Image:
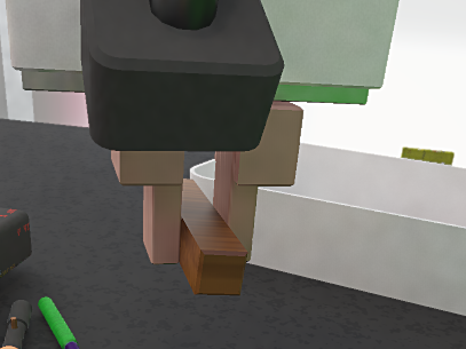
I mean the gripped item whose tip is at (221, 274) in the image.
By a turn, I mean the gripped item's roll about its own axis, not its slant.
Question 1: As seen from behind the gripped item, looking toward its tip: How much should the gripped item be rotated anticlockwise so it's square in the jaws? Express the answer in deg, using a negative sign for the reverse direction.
-4
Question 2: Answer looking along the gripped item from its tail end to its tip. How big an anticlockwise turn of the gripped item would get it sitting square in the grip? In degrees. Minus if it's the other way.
-4
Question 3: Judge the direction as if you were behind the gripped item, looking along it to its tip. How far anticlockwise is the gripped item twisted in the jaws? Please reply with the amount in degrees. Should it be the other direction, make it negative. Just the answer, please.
+4
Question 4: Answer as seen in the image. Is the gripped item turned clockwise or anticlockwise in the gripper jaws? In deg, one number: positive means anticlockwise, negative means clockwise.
-4
